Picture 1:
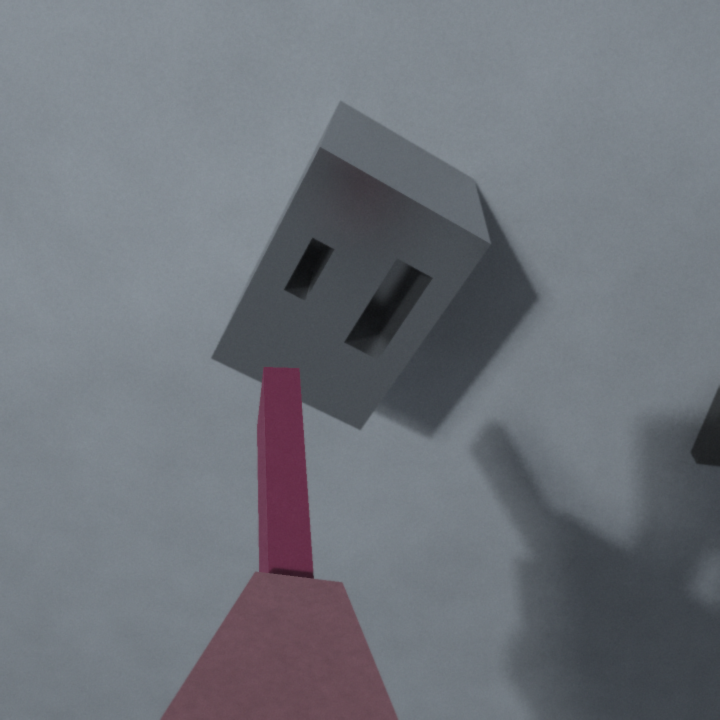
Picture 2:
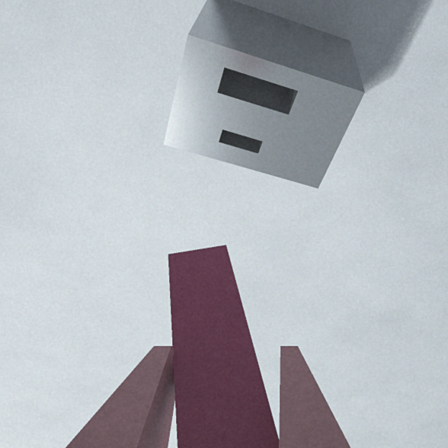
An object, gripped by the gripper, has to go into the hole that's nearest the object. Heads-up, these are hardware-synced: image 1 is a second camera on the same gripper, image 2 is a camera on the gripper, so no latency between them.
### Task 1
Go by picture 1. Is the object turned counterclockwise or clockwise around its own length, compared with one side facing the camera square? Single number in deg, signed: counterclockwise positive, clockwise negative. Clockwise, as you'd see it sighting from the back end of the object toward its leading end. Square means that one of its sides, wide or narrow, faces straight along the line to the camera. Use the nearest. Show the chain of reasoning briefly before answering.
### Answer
Across its leading end, its midline runs from (260, 398) to (294, 399)
Square to the camera, that would run from (260, 399) to (294, 397)
So it's rolled about 6° clockwise
Answer: -6
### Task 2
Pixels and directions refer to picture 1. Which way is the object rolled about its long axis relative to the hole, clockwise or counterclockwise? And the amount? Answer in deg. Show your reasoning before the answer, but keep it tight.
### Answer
Across its leading end, its midline runs from (260, 398) to (294, 399)
Matched to the hole, that would run from (261, 394) to (292, 402)
So it's rolled about 19° counterclockwise
Answer: counterclockwise, 19°
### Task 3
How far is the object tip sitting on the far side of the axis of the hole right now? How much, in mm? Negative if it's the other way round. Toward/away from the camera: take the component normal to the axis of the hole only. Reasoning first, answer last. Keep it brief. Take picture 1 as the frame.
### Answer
Picture 1: leading end at (277, 398), hole at (308, 269)
Picture 2: leading end at (198, 258), hole at (240, 141)
Let g be the gap along the axis, d the offset away from picture 1's camera, and s the offset to the right in picture 1
s ≈ 1.0 mm
In picture 1 it looks 16.3 mm out along the axis: 0.42 g + 0.91 d - 0.01 s = 16.3
In picture 2 it looks 25.0 mm out along the axis: 0.54 g - 0.06 d - 0.84 s = 25.0
Solving: g = 47.4 mm, d = -4.0 mm
Answer: -4.0
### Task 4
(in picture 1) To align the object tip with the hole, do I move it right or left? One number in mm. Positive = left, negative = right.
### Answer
1.0
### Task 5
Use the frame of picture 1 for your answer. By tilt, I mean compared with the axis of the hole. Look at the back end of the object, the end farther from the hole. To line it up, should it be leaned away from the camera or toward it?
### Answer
Toward it
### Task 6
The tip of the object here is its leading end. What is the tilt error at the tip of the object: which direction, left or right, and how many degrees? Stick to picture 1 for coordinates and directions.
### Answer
Left, 14°
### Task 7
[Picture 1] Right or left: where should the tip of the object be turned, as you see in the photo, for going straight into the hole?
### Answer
right
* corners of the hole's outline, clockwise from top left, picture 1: (312, 237), (334, 249), (305, 300), (283, 289)
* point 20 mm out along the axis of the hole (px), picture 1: (293, 320)
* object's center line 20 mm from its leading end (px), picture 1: (283, 546)
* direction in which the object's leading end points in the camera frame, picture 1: [-0.11, -0.75, 0.65]
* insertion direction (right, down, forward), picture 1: [0.06, -0.52, 0.85]
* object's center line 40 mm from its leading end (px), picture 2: (225, 426)
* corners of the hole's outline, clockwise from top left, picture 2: (222, 129), (262, 141), (258, 153), (218, 142)
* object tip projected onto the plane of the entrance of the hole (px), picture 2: (226, 137)
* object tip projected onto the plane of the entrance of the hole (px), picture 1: (320, 251)
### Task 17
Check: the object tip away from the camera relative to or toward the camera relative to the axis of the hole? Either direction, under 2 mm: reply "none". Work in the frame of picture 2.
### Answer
none
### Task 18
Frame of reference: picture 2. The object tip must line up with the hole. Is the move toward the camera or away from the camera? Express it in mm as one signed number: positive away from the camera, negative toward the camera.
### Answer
0.6
